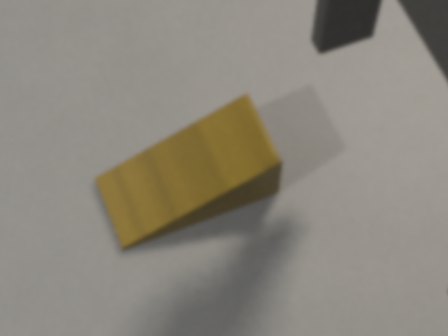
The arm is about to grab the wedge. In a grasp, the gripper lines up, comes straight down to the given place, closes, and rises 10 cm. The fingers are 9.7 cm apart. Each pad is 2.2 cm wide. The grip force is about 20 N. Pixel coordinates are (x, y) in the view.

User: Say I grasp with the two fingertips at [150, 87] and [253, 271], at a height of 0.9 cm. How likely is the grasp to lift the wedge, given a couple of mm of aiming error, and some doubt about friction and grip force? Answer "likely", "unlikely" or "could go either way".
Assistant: likely
